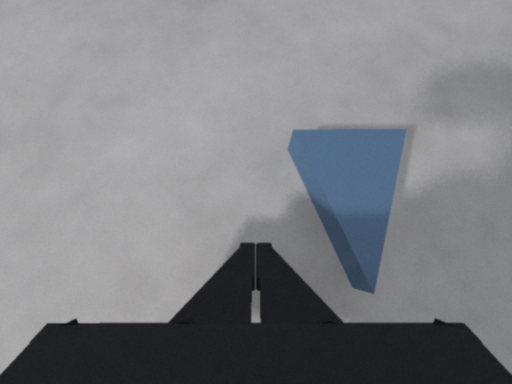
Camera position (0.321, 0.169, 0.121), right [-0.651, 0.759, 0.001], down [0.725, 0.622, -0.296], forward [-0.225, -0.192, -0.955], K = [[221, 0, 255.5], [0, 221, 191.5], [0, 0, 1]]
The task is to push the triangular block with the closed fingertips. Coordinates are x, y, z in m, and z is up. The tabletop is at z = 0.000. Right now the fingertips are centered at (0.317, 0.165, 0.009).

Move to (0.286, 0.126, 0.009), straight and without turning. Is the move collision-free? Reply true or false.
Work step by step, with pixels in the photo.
Path of the gripper's tip: (255, 248) to (237, 158)
Height above the table: 0.009 m to 0.009 m
Nothing is in the way.
Answer: true
